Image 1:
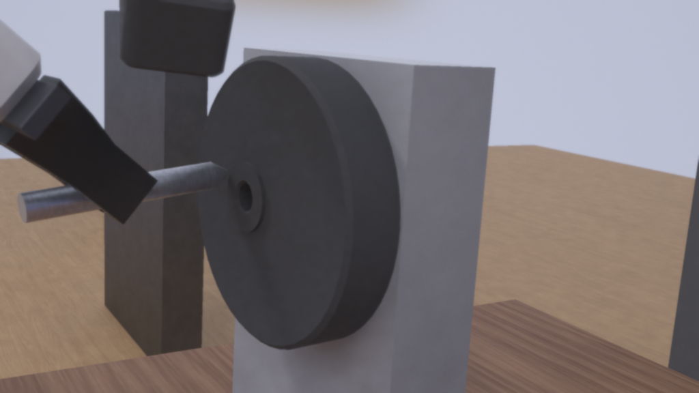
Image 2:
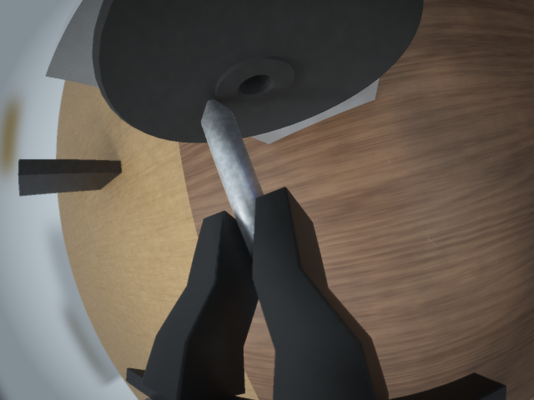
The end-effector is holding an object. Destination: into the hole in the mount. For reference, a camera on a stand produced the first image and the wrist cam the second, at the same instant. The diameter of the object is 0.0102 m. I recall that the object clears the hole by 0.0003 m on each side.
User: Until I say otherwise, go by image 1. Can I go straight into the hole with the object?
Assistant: Not yet. Tilt the object's tail end 6° toward the top of the picture, pivoting on its leading end. Move the object 9.7 mm toward the bottom of the picture and 11.6 mm toward the viewer. Then slide it straight in.
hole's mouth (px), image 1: (243, 197)
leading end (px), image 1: (226, 172)
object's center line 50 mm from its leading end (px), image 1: (98, 194)
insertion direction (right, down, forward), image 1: [0.80, -0.07, 0.59]
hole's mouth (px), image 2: (256, 87)
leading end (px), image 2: (211, 101)
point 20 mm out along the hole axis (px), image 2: (277, 140)
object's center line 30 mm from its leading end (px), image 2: (243, 189)
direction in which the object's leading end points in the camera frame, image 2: [-0.36, -0.93, -0.04]
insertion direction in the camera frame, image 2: [-0.33, -0.94, 0.06]
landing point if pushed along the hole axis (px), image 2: (210, 100)
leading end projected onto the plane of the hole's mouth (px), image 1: (227, 172)
